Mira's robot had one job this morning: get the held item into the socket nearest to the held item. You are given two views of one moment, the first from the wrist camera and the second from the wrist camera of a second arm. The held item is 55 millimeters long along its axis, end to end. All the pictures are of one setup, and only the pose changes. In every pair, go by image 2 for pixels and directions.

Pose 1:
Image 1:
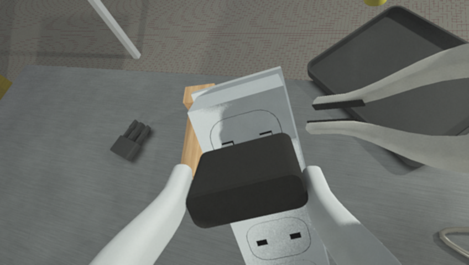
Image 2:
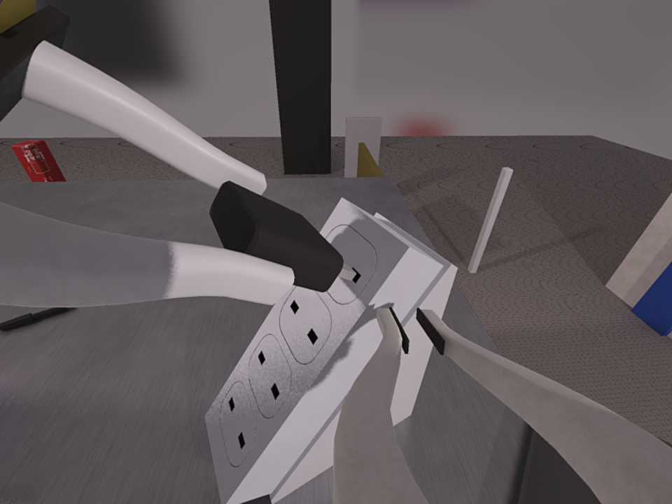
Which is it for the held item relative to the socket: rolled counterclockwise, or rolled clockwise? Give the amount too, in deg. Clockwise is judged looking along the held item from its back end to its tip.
0°
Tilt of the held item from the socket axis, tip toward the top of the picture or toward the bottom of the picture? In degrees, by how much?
0°
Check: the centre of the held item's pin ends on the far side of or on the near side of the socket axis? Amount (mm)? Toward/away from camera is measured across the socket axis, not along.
Near side, 0.1 mm
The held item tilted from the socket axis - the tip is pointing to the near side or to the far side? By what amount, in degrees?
0°

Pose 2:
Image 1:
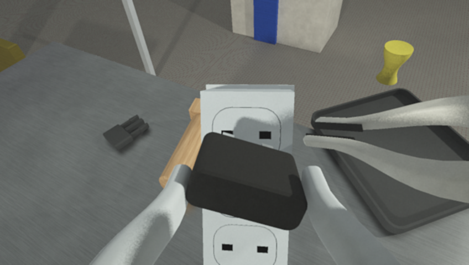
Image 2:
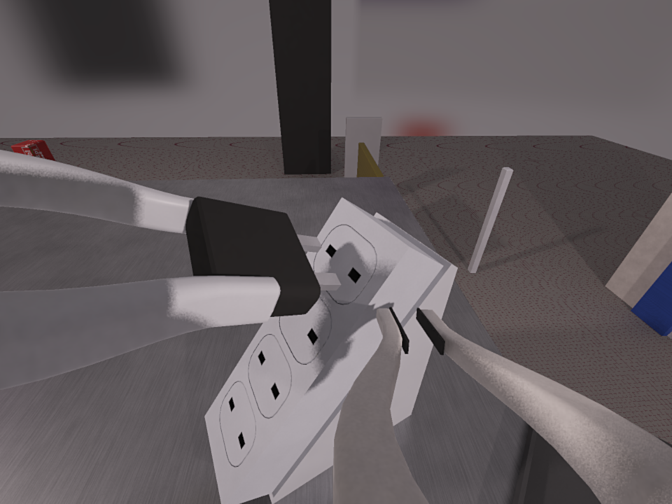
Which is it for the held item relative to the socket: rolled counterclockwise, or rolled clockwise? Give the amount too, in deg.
Clockwise, 17°
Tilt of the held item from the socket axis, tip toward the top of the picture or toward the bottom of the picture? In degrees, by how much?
Up, 12°
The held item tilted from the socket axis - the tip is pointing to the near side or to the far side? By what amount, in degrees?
Near side, 1°

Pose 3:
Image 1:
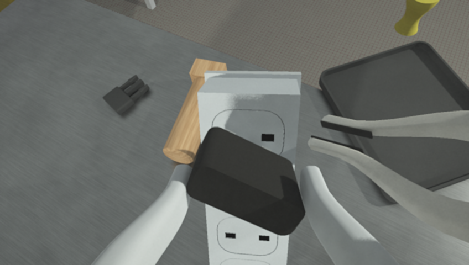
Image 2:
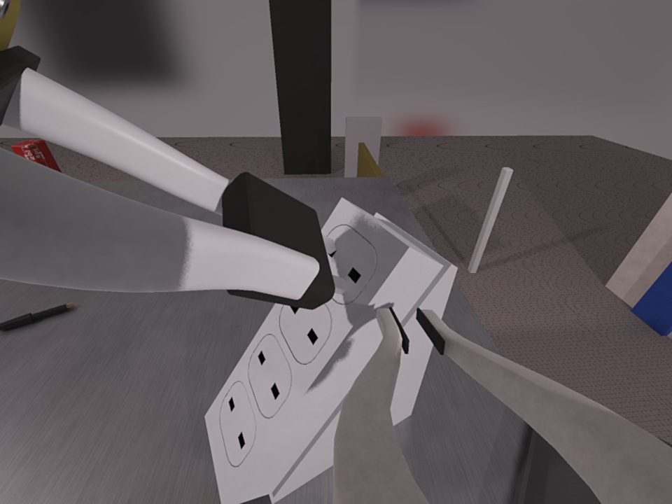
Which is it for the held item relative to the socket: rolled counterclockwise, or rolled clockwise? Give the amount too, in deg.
Clockwise, 27°
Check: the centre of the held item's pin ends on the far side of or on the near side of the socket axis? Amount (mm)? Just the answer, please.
Far side, 1.1 mm
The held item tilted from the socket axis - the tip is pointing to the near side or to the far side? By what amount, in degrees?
Far side, 5°

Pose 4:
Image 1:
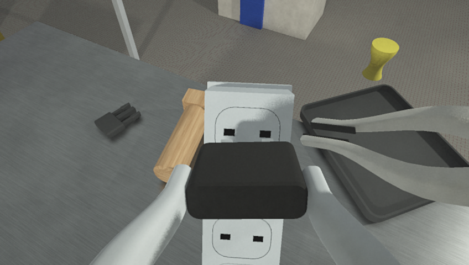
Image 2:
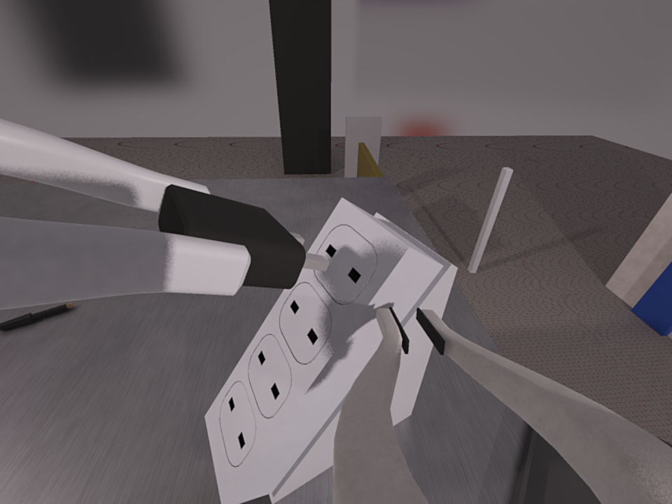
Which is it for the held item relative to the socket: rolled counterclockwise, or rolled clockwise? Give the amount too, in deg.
Counterclockwise, 4°
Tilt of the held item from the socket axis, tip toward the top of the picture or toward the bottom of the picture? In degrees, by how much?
Up, 8°
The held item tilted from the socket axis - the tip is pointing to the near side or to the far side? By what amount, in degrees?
Near side, 2°

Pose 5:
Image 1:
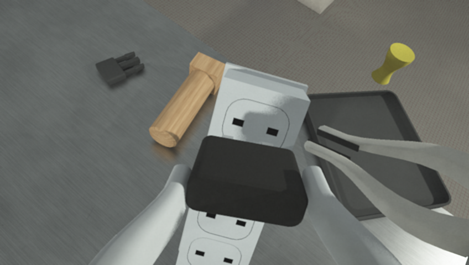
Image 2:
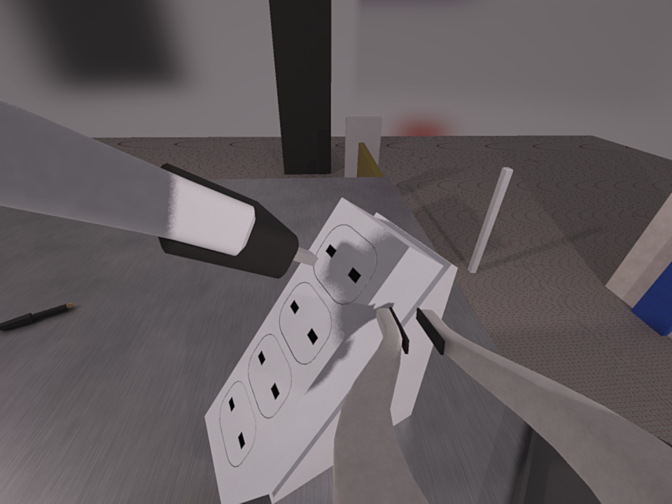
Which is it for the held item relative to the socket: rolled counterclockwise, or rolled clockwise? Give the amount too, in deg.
Counterclockwise, 5°
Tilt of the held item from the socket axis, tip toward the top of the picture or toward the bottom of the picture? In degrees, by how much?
Up, 1°
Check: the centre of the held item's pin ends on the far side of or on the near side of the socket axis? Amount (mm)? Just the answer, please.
Far side, 4.3 mm
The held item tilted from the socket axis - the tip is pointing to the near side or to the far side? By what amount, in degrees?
Far side, 2°
